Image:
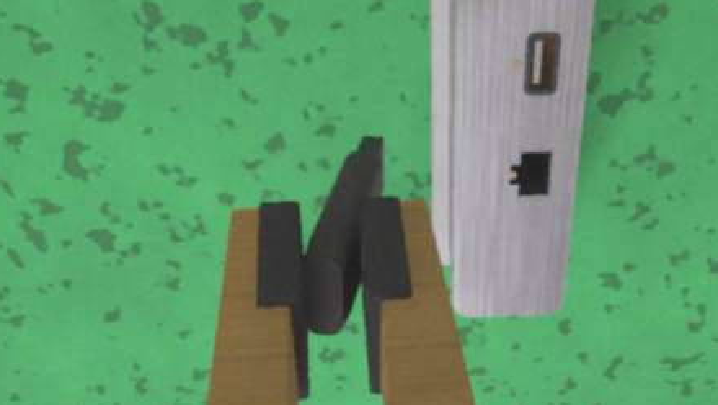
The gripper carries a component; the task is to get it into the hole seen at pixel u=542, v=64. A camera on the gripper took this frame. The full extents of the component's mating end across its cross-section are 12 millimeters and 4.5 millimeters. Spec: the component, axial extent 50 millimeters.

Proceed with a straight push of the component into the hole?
Not yet. Swing the component's back end 7 degrees right and 8 degrees to the far side, pivoting on its tip. Shift the component 36.7 mm right and 9.7 mm to the near side. Then slide it straight in.

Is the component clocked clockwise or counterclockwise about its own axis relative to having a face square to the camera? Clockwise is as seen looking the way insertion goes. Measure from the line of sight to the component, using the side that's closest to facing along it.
Counterclockwise
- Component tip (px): (373, 162)
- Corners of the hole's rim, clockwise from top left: (532, 37), (556, 37), (551, 90), (529, 90)
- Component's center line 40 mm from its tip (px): (334, 265)
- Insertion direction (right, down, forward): [-0.02, -0.61, 0.79]

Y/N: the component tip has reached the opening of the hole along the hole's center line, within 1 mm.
No
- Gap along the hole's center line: 15.5 mm
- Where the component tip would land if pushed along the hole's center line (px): (375, 122)
